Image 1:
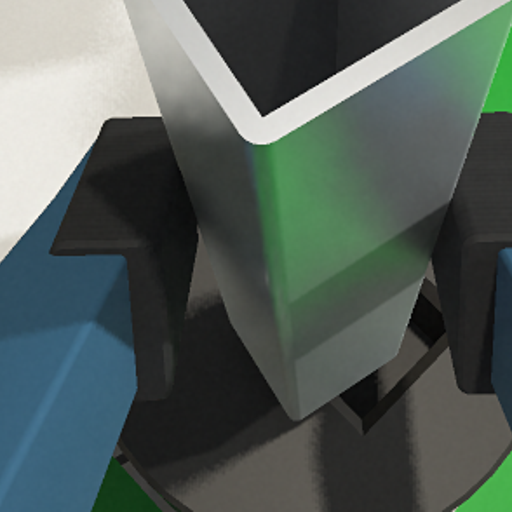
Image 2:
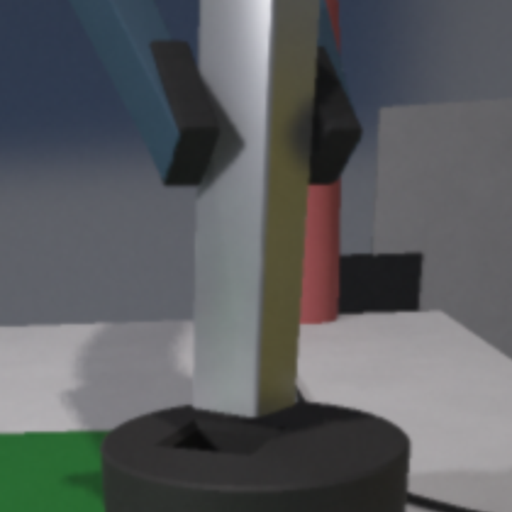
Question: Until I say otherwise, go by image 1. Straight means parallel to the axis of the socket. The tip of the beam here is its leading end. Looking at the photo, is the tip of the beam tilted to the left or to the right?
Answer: To the right.
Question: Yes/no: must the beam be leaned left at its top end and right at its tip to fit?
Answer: no
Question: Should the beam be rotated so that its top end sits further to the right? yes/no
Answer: yes
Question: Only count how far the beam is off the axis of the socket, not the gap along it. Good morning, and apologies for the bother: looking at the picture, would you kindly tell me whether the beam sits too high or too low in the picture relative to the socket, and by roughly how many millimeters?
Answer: Too low, by 3.6 mm
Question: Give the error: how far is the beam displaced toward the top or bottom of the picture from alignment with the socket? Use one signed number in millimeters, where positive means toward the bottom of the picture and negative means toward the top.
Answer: +3.6 mm
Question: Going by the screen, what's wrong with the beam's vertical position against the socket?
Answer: It's low
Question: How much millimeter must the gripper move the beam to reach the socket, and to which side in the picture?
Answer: 8.1 mm to the right
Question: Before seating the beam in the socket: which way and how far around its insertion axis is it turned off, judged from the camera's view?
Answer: clockwise 12°
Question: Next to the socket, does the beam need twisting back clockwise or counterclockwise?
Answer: counterclockwise
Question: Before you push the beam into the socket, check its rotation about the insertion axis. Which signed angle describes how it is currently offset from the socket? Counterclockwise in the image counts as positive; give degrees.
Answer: -12°
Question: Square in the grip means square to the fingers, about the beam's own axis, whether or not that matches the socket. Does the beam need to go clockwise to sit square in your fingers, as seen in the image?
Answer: Yes
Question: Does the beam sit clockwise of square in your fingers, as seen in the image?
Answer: No
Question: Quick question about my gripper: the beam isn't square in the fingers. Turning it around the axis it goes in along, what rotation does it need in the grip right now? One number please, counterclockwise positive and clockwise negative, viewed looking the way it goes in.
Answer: -32°
